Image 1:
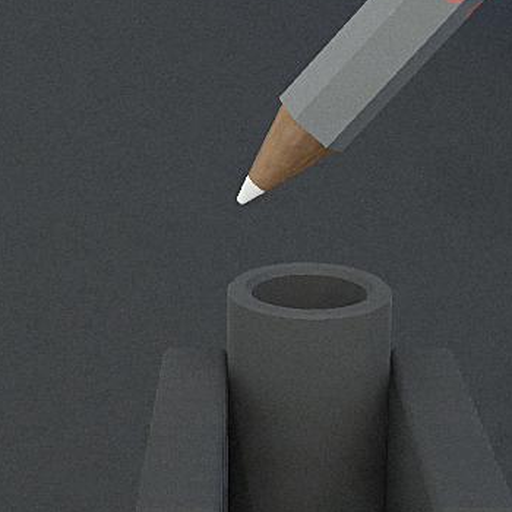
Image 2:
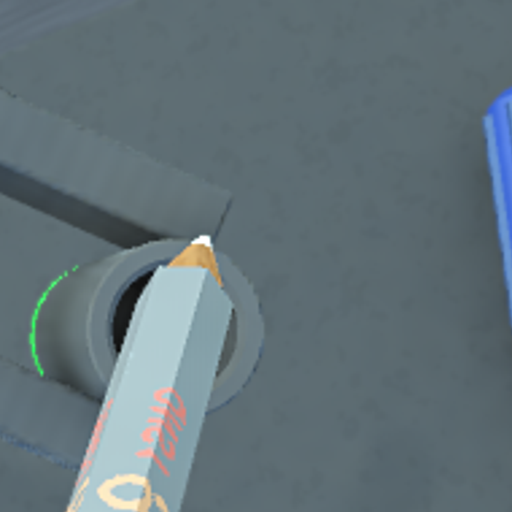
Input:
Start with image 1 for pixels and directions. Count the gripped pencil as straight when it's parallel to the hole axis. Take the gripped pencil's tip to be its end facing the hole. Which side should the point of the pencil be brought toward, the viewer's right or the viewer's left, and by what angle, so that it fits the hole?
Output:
The viewer's right, 41°
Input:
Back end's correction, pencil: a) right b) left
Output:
b
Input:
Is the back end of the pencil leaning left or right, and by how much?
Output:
Right, 41°
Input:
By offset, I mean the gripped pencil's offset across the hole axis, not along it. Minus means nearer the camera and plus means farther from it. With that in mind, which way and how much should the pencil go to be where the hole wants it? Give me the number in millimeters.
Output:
+3.7 mm
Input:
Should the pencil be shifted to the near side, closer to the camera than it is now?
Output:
No
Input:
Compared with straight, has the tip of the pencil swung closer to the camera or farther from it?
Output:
farther
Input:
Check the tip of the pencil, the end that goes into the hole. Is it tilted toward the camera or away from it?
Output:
Away from it
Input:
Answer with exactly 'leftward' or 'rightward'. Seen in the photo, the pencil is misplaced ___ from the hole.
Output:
leftward
